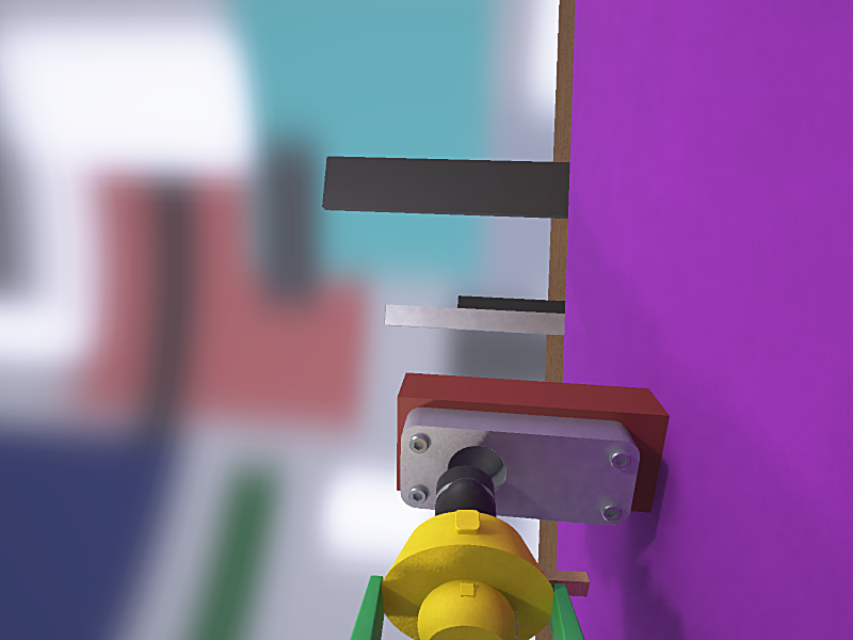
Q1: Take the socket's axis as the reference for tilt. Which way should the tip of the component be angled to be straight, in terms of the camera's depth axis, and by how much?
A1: Away from the camera, 11°
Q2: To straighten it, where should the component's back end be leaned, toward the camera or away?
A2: It should be leaned toward the camera.
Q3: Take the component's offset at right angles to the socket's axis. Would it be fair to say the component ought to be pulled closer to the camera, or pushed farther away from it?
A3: pulled
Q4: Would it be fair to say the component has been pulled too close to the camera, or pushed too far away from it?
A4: pushed
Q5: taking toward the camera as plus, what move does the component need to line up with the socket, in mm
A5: +2.2 mm
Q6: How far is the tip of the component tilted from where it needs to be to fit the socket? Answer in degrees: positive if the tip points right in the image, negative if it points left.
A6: -2°
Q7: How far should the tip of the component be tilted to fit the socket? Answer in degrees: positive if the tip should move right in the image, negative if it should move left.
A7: +2°
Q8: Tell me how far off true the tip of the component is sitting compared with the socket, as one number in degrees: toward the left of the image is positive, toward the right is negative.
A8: 2°
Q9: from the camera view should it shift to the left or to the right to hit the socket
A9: to the right
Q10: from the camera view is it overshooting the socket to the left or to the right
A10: to the left
